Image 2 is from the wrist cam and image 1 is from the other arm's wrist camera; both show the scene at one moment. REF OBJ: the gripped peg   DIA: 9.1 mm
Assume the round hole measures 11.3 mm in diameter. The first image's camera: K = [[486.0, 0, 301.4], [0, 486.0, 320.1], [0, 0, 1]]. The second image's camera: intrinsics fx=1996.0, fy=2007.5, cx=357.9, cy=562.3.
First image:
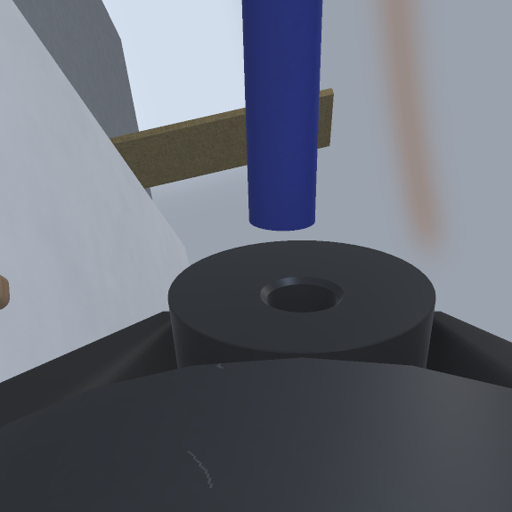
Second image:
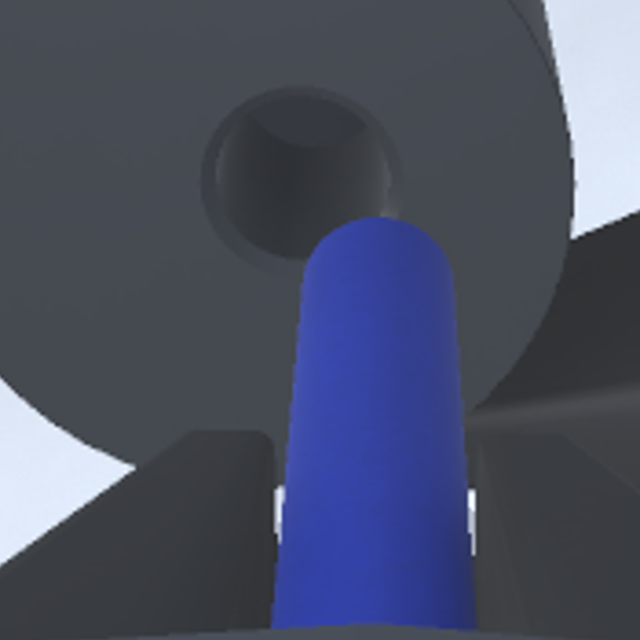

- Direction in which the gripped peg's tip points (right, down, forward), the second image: [0.01, -0.52, 0.85]
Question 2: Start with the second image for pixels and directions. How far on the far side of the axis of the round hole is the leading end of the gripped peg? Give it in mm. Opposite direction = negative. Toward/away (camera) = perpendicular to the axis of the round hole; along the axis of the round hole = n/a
0.8
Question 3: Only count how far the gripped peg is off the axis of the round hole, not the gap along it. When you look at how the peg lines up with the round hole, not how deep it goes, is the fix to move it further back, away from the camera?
No
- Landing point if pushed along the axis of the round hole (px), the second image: [379, 202]
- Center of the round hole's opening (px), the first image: [302, 293]
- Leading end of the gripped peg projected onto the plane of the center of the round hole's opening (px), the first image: [283, 305]
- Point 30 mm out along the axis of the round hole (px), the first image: [302, 82]
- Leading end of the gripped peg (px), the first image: [282, 220]
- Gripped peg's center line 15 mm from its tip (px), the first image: [282, 100]
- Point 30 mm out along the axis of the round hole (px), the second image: [278, 405]
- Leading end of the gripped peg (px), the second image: [378, 288]
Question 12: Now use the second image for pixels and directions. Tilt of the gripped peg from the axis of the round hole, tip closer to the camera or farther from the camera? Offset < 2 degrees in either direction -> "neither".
neither
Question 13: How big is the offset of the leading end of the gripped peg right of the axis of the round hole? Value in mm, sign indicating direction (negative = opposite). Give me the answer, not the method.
5.1
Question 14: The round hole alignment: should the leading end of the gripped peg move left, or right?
Left
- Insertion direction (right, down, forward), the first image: [0.00, 0.88, 0.47]
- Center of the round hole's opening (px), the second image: [301, 185]
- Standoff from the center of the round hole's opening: 13.1 mm
